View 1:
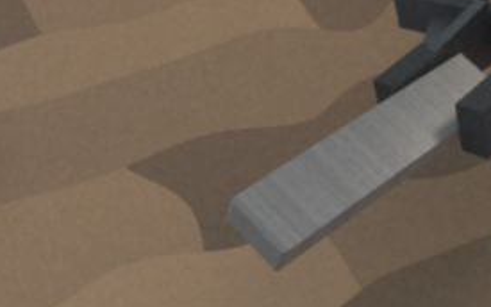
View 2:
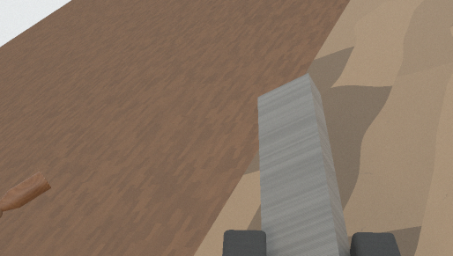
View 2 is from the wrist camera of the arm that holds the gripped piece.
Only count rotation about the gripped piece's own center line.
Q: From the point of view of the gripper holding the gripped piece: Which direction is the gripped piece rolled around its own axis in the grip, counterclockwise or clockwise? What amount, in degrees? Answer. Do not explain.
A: Counterclockwise, 31°
